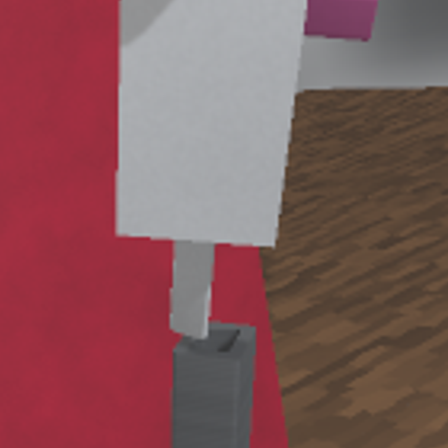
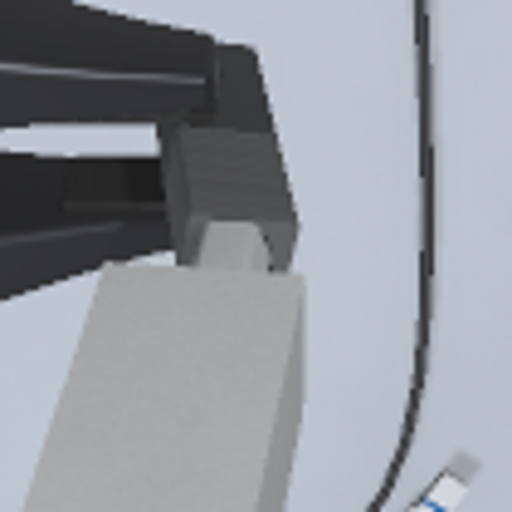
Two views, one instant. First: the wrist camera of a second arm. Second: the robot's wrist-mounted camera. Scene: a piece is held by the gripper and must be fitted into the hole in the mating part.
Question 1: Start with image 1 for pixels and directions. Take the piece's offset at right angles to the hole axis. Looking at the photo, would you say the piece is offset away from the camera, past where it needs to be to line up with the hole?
No
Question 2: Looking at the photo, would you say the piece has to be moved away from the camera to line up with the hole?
Yes
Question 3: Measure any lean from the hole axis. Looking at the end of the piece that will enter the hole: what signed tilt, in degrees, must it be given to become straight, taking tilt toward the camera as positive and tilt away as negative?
15.2°
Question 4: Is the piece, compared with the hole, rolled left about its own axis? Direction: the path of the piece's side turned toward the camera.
no
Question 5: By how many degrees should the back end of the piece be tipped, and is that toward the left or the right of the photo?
2.4°, toward the left.
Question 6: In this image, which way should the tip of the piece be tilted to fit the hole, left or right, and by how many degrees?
Right, 2.4 degrees
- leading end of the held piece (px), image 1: (188, 319)
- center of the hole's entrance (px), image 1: (216, 339)
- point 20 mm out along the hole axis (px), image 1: (222, 169)
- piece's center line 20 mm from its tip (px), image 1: (200, 163)
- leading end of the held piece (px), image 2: (233, 239)
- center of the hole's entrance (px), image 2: (238, 252)
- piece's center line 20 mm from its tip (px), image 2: (200, 363)
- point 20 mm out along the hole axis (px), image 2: (261, 367)
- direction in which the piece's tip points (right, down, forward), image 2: [0.19, -0.75, 0.63]
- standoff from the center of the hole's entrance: 3 mm
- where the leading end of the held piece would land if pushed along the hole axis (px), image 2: (230, 225)
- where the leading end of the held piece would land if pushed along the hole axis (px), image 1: (188, 340)
